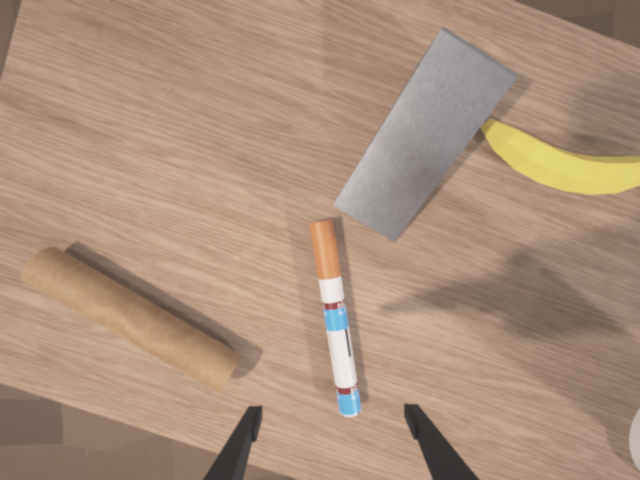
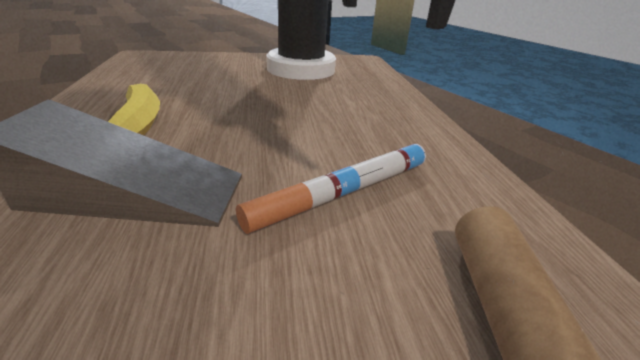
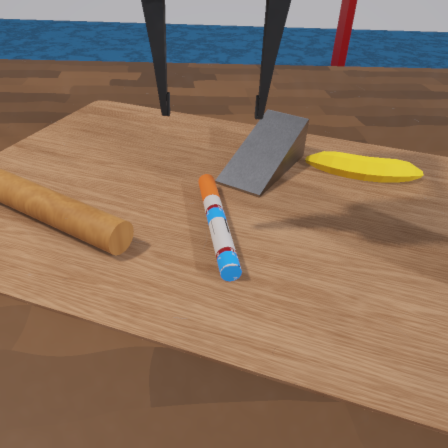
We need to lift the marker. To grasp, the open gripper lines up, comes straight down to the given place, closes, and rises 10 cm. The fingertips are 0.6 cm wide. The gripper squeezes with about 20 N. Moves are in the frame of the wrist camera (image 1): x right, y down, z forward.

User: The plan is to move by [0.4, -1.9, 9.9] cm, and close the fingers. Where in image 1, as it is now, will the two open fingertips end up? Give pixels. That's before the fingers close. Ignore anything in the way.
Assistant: [291, 315] and [375, 314]

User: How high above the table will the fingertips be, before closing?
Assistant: 0.5 cm

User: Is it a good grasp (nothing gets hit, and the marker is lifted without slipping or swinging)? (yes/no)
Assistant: yes
